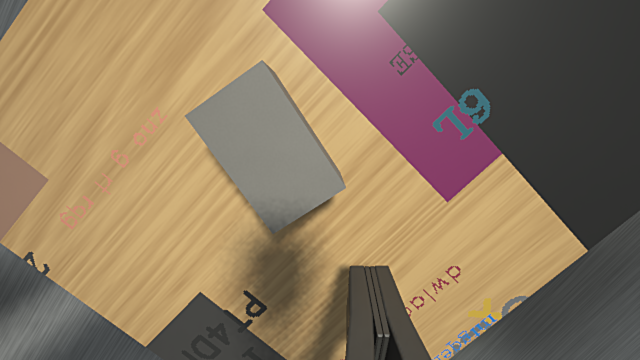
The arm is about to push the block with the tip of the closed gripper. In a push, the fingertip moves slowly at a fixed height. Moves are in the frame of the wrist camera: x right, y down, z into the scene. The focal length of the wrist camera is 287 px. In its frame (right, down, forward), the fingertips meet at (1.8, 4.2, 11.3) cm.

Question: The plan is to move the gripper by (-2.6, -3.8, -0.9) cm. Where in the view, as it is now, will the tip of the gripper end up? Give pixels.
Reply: (299, 190)

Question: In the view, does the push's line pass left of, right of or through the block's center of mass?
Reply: Through it

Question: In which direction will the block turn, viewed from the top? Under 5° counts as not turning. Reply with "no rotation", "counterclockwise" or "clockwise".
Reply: no rotation

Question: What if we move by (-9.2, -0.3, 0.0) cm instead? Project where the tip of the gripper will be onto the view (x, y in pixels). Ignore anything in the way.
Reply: (134, 278)
